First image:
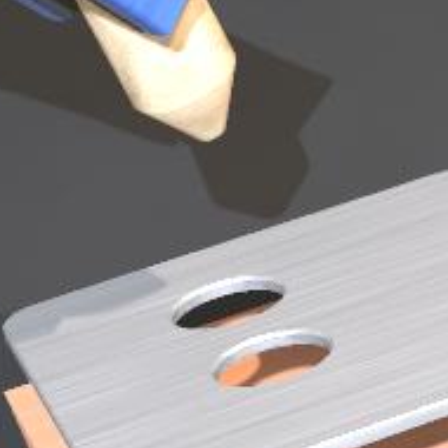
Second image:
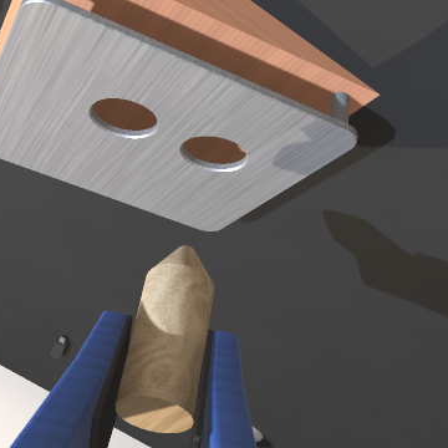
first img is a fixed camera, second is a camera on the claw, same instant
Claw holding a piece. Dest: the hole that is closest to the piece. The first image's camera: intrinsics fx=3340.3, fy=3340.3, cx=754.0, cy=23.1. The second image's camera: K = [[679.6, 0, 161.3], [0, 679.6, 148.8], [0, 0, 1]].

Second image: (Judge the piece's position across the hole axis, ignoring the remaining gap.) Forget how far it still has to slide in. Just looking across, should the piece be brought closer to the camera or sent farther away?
closer
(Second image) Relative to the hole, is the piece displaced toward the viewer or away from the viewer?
Away from the viewer
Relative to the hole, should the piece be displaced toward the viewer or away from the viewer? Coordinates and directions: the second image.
Toward the viewer
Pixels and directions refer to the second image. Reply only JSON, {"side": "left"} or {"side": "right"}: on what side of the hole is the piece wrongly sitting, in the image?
{"side": "left"}
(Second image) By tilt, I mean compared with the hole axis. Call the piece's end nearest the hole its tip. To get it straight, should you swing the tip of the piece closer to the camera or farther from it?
closer
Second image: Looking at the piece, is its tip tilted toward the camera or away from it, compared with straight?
away
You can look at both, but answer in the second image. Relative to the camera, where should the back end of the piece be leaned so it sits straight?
Away from the camera
